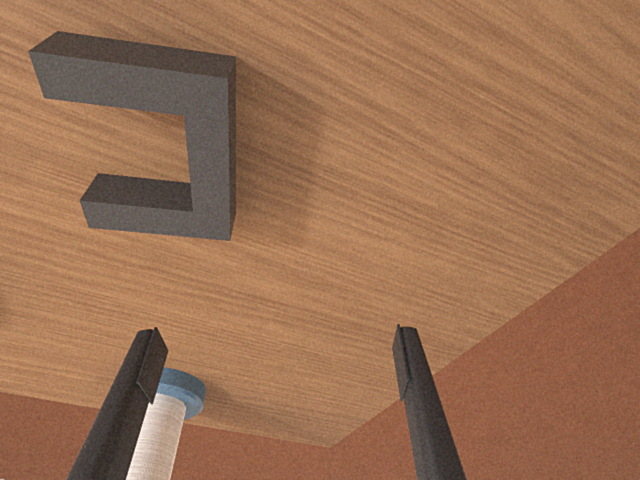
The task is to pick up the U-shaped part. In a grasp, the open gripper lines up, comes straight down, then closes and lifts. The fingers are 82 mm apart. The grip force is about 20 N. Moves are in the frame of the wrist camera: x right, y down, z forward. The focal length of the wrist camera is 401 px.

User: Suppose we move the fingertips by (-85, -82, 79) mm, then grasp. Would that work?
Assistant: No

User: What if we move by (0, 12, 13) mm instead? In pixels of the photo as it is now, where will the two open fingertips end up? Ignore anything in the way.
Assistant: (176, 361) and (388, 359)

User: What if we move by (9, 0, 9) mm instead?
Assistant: (195, 332) and (412, 330)

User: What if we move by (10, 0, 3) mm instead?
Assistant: (194, 337) and (421, 334)

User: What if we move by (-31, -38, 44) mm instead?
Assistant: (132, 234) and (309, 232)

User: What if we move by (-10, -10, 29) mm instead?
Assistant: (166, 297) and (358, 295)

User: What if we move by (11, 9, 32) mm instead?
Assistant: (217, 341) and (406, 339)
